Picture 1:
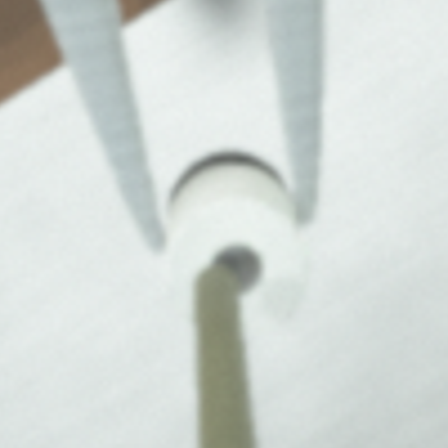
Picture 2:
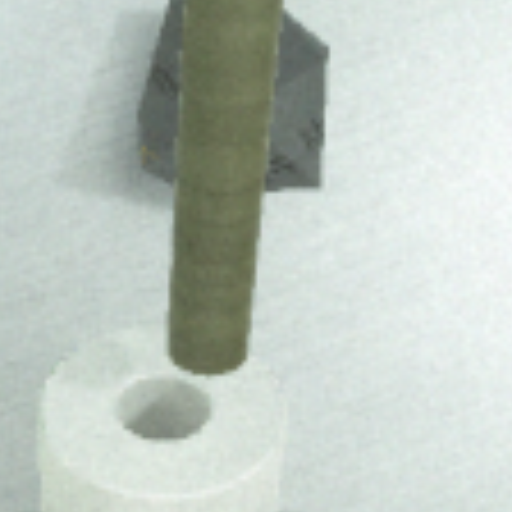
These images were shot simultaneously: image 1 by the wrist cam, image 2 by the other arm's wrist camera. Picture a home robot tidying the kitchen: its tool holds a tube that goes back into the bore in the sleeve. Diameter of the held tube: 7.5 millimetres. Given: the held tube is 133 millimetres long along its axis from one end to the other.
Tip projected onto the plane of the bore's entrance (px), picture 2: (203, 406)
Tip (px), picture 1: (215, 286)
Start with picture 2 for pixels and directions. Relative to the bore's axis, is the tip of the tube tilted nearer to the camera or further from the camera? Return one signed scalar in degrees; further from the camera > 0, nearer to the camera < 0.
-2.6
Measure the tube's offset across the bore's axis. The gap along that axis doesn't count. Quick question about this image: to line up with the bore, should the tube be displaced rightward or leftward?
It should be displaced leftward.
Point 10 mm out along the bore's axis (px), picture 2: (166, 325)
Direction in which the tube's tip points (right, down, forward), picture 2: [-0.01, 0.72, 0.70]
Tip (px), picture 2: (207, 349)
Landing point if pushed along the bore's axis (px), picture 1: (214, 274)
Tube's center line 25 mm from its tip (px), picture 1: (219, 340)
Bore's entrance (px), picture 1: (237, 271)
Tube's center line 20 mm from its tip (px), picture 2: (221, 162)
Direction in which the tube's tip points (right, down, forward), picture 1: [-0.01, -0.48, 0.88]
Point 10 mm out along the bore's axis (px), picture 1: (239, 287)
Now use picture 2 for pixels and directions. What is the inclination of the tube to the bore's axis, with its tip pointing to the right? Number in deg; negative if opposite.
-0.2
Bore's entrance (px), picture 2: (162, 405)
